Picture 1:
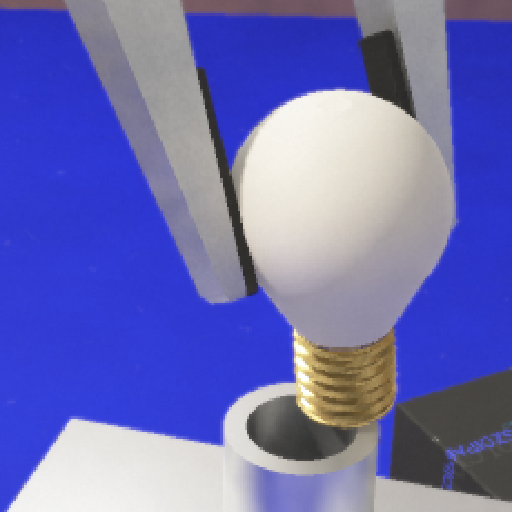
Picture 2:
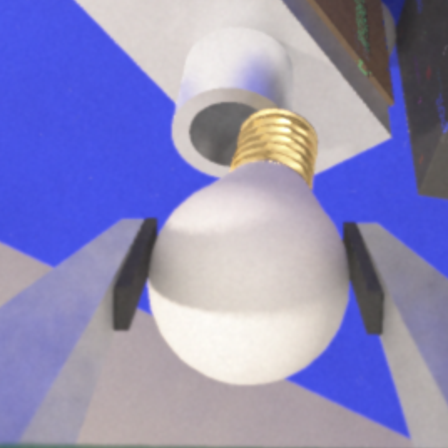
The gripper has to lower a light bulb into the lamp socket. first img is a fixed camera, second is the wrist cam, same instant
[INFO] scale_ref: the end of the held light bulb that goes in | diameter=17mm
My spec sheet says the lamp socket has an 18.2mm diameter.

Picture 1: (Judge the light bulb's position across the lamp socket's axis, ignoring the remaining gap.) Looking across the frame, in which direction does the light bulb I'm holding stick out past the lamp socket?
To the right.
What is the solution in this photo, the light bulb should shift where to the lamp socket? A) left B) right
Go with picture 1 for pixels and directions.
A
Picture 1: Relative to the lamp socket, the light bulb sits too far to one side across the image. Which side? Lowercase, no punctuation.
right
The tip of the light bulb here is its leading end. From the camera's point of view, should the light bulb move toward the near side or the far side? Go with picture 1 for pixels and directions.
Toward the near side.
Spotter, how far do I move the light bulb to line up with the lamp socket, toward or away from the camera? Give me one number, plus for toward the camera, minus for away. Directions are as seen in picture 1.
+7.3 mm
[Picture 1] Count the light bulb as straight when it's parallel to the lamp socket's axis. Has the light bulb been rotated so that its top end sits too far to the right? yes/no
no
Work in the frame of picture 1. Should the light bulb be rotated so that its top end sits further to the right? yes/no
yes
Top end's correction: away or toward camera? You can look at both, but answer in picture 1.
away
